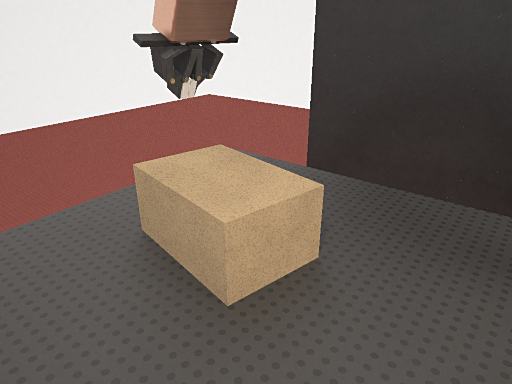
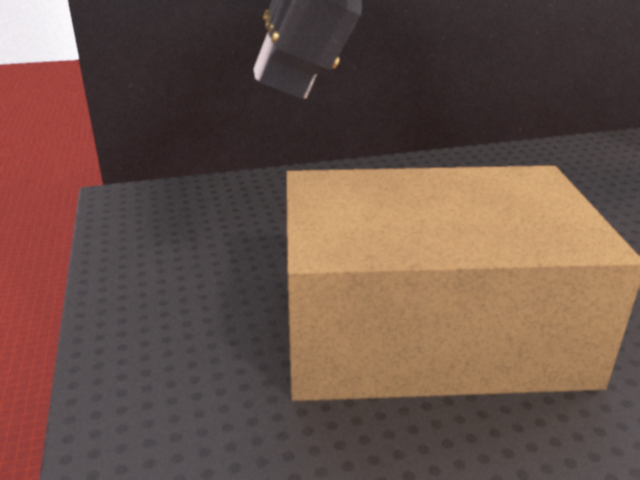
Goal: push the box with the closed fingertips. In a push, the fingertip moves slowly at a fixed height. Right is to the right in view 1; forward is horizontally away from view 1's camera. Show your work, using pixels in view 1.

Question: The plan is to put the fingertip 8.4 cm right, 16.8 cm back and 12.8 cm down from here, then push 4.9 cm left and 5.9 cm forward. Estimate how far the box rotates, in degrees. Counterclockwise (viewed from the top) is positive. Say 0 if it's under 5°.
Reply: Center of mass: [223, 209]
Path: [268, 310] to [210, 263]
Looking along the push, its line passes 3.5 cm left of the center of mass.
Pushing on the left turns it clockwise.
Answer: -16
